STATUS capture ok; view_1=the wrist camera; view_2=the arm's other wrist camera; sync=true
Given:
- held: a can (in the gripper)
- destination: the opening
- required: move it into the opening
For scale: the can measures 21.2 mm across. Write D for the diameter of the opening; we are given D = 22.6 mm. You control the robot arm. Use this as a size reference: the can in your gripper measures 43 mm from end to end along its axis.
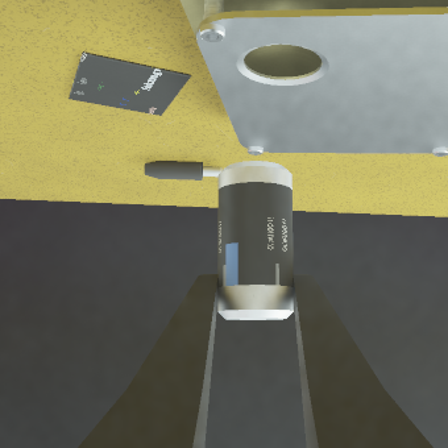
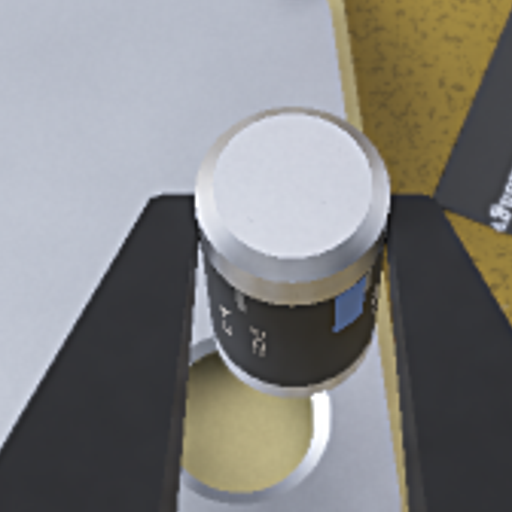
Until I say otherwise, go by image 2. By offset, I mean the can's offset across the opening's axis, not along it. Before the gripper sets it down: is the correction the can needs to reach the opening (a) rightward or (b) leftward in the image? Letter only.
b
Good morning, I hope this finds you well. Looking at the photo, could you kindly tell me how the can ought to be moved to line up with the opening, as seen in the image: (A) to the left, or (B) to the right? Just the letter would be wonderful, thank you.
A
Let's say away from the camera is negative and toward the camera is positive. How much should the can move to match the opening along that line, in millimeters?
+3.5 mm
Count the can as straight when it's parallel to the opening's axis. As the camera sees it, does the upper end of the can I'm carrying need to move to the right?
Yes
